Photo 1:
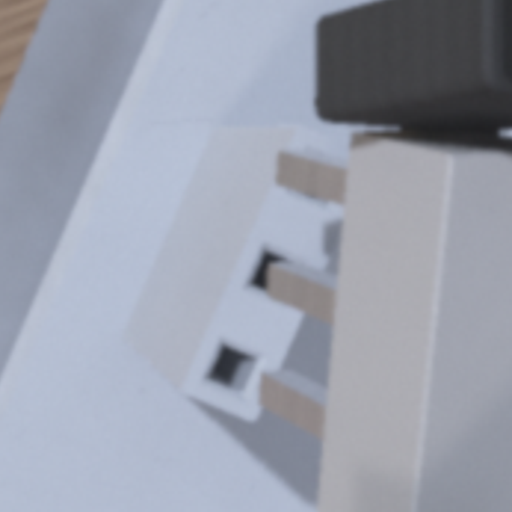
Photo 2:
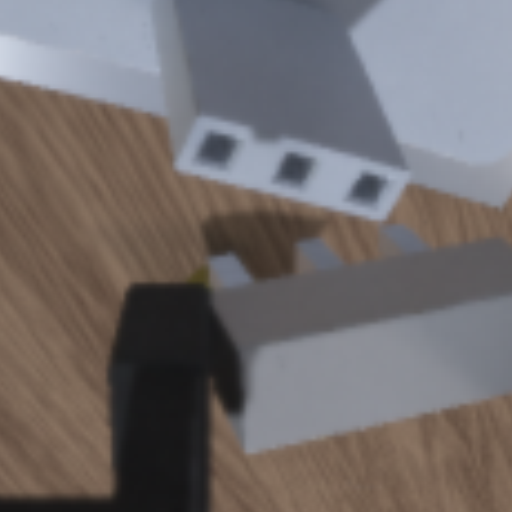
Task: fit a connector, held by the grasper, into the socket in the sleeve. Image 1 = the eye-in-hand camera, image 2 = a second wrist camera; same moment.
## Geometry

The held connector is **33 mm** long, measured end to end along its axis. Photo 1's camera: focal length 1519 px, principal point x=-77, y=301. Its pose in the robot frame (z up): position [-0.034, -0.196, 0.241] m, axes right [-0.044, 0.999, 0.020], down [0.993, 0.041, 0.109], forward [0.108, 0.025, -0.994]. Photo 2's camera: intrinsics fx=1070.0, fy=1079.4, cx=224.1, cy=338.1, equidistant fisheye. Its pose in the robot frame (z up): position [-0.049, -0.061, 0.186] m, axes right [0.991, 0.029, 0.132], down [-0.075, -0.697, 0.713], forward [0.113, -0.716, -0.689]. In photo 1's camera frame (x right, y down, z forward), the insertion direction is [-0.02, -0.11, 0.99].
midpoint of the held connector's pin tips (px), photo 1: x=282, y=278
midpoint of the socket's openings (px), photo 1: x=276, y=275
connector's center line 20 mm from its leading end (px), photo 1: x=398, y=326
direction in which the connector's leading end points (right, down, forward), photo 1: [-0.33, -0.24, 0.91]
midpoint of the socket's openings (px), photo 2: x=296, y=170
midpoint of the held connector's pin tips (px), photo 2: x=308, y=252
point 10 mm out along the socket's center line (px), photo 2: x=310, y=215
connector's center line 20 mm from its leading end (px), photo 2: x=363, y=316
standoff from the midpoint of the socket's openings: 14.0 mm
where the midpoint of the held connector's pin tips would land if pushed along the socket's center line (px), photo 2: x=289, y=187
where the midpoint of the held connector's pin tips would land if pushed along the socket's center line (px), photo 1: x=251, y=267
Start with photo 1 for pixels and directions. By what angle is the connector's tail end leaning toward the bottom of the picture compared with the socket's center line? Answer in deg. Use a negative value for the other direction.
8
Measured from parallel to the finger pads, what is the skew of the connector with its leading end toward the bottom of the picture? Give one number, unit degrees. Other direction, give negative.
-15
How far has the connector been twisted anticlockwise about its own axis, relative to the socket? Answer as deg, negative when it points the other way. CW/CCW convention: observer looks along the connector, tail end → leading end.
23
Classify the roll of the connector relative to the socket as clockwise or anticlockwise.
anticlockwise
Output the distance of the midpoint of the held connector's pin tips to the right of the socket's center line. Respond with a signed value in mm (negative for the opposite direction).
-2.9
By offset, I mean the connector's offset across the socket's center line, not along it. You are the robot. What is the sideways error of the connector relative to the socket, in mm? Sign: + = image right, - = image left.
-2.9 mm
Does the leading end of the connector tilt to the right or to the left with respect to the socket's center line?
left
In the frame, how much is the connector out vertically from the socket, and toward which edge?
0.9 mm, toward the top edge
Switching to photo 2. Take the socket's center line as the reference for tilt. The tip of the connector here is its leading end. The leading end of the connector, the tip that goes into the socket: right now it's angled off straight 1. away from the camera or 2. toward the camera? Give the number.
1
